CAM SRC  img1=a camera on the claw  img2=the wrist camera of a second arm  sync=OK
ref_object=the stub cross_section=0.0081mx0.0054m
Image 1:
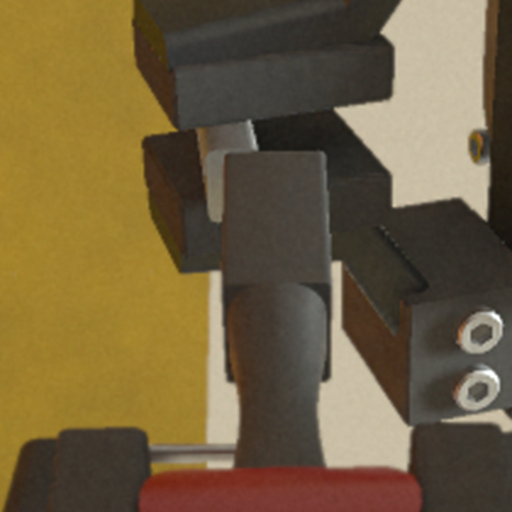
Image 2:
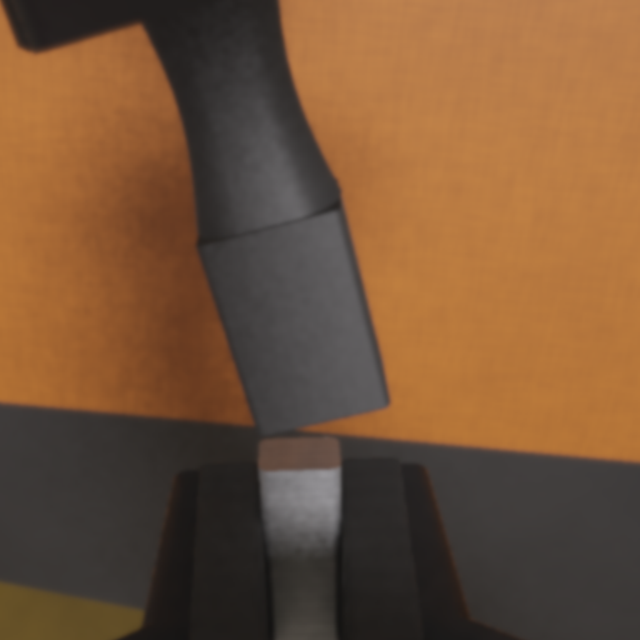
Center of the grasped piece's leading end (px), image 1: [275, 200]
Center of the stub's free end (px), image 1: [233, 185]
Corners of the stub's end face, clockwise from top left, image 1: [205, 151], [258, 147], [261, 219], [209, 223]
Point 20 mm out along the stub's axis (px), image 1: [251, 280]
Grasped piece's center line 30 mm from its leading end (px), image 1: [278, 435]
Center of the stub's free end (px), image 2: [299, 453]
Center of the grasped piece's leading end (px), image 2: [322, 399]
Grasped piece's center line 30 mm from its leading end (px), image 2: [229, 72]
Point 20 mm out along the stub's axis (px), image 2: [293, 272]
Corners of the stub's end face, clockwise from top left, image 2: [259, 439], [338, 436], [341, 469], [258, 471]
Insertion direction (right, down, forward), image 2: [0.05, 0.83, 0.55]
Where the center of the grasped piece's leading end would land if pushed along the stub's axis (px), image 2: [324, 474]
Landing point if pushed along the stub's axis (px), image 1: [266, 162]

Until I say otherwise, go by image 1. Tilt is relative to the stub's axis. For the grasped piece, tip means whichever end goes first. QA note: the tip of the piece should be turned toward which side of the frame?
Left

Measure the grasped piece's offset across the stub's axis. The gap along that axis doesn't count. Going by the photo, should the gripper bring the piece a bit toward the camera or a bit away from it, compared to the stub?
A bit away from the camera, 2 mm.

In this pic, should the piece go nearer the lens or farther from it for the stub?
Farther

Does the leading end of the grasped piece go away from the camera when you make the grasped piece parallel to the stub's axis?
Yes

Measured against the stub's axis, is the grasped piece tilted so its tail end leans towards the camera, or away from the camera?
Away

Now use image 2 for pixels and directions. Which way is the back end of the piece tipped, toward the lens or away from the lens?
Away from the lens

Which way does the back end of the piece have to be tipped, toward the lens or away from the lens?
Toward the lens

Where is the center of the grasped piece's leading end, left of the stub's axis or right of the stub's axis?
Right
